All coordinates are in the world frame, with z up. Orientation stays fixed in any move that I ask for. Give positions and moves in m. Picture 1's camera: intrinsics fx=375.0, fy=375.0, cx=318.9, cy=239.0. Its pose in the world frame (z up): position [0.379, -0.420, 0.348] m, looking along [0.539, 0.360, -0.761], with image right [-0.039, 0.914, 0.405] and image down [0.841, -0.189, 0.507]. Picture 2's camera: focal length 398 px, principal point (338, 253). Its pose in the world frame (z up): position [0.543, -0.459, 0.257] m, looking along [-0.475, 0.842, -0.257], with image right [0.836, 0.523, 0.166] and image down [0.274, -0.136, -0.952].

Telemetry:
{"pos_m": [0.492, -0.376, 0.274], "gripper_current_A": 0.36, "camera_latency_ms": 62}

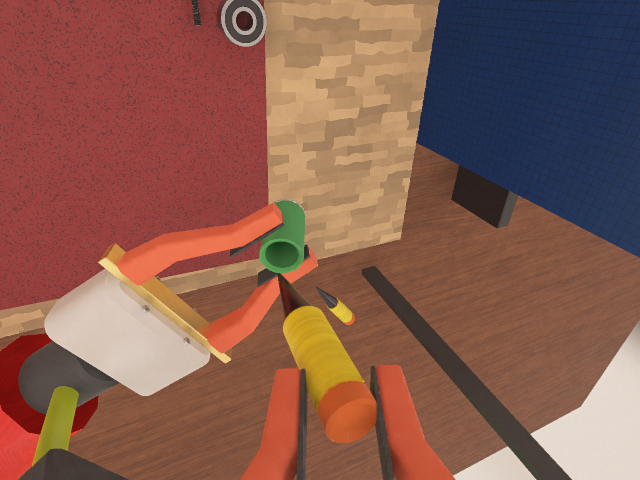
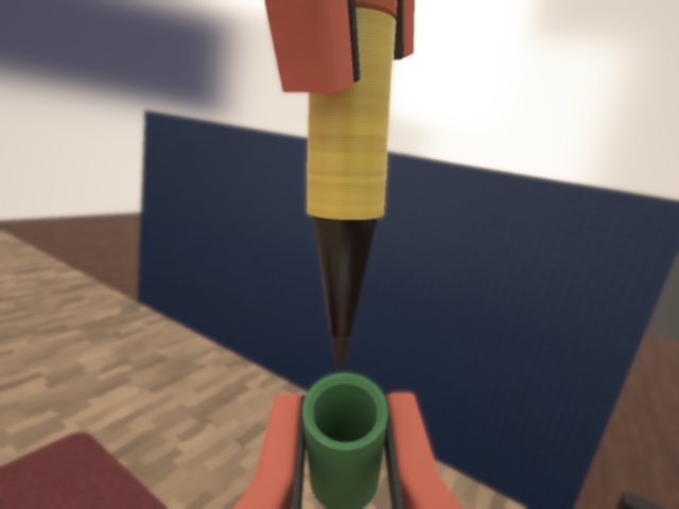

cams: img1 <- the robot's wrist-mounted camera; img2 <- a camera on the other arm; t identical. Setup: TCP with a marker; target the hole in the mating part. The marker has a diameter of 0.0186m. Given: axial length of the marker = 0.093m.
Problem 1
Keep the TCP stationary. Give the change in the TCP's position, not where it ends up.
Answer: [0.000, 0.000, 0.000]
